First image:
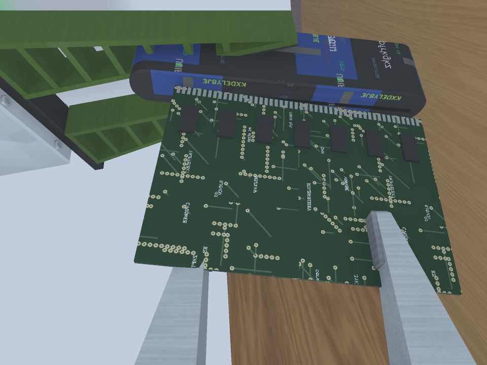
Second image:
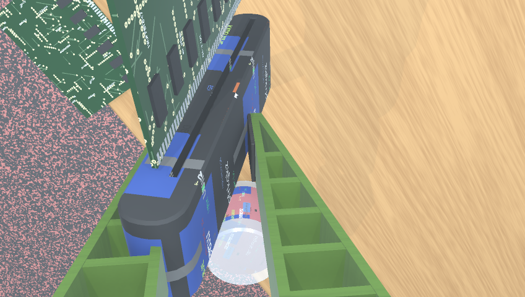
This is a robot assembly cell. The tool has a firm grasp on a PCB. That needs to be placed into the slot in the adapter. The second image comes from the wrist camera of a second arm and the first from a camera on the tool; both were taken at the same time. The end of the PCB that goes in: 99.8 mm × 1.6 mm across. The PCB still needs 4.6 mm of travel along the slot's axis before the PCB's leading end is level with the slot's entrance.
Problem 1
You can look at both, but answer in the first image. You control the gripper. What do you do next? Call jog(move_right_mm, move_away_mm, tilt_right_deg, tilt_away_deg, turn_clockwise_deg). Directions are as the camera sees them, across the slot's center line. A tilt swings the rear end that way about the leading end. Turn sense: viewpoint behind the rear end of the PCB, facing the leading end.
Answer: jog(-1.5, 4.4, 3, 3, 0)
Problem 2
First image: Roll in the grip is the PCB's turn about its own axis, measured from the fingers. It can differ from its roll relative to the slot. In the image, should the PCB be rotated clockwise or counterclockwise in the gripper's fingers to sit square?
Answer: counterclockwise
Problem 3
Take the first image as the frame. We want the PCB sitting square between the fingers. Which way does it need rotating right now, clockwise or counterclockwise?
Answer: It needs rotating counterclockwise, by 9°.
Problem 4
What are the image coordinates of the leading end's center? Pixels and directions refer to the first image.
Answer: [300, 103]
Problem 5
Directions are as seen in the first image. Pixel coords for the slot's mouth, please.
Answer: [297, 102]
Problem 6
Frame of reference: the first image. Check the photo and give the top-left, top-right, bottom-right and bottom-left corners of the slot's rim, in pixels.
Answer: [180, 90], [407, 109], [404, 113], [180, 94]
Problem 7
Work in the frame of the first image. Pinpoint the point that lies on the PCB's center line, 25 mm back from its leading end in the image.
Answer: [301, 155]
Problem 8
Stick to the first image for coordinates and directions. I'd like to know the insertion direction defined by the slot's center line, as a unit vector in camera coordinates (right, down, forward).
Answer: [0.00, -0.88, 0.48]
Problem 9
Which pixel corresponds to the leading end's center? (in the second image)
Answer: [206, 65]
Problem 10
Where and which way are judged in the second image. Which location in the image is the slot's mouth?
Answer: [221, 78]
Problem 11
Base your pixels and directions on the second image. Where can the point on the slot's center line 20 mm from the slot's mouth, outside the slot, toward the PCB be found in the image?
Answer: [217, 22]
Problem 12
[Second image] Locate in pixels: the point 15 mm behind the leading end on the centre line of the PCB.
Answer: [200, 23]
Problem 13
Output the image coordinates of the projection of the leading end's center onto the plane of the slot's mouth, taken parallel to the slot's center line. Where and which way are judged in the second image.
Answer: [208, 77]
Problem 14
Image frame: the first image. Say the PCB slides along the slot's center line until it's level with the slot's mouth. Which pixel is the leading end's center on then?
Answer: [300, 94]
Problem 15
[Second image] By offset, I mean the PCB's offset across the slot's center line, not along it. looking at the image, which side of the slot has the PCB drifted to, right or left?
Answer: left
